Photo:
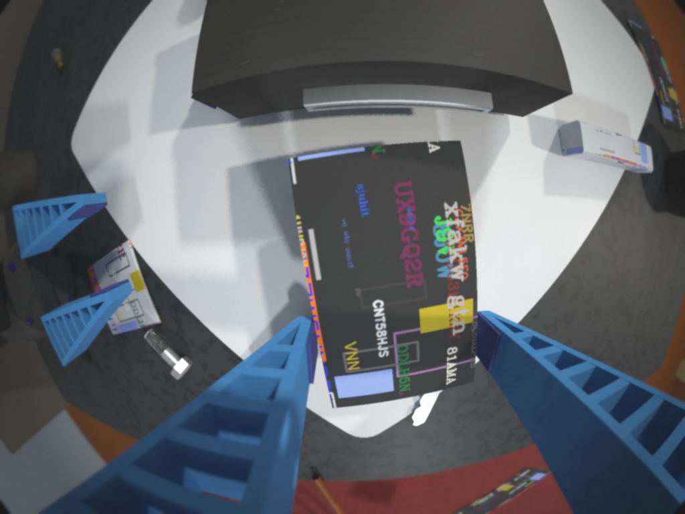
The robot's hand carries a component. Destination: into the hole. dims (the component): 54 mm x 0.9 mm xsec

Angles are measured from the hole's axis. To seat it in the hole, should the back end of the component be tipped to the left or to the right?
left
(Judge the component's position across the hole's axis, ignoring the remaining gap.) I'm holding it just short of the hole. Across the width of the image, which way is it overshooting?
To the left.
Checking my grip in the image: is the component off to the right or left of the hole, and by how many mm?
Left, 8 mm
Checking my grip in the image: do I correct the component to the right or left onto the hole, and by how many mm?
Right, 8 mm
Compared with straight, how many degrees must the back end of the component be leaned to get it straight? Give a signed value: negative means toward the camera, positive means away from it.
+3°
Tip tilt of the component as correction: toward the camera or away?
As correction, the tip should be tilted 3° toward the camera.
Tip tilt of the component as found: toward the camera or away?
As found, the tip is tilted 3° away from the camera.
